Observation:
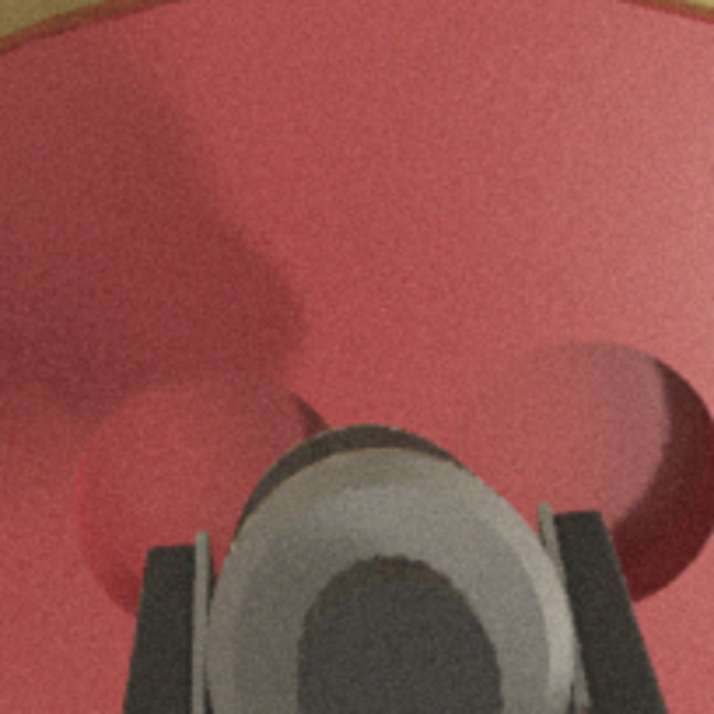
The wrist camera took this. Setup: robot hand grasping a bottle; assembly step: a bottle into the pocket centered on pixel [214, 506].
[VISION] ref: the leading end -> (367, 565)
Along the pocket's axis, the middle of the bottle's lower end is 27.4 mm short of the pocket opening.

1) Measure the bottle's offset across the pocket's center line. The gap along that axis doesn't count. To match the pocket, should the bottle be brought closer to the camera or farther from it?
Farther
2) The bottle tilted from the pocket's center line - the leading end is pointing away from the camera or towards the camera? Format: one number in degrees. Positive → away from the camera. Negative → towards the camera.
20.1
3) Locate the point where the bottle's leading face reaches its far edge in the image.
(364, 692)
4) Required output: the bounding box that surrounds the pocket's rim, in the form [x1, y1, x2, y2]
[73, 369, 355, 641]
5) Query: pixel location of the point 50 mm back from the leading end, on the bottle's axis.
(394, 667)
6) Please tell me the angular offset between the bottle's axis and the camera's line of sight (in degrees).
7.7°
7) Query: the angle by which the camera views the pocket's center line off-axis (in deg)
25.9°
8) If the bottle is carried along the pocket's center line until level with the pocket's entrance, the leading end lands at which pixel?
(358, 446)
